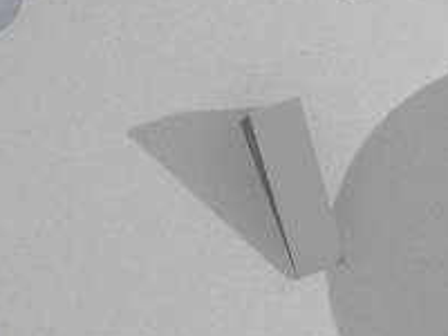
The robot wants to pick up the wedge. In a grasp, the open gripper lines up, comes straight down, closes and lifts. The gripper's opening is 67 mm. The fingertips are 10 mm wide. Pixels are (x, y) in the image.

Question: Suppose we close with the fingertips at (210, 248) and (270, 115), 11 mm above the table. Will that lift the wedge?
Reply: No
